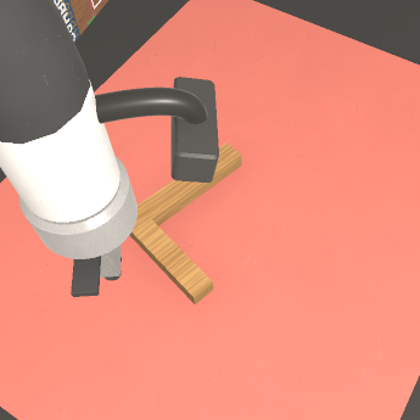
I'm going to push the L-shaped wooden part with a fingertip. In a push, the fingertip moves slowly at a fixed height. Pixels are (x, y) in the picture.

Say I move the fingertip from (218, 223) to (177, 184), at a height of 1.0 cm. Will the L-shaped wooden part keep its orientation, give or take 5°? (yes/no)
no
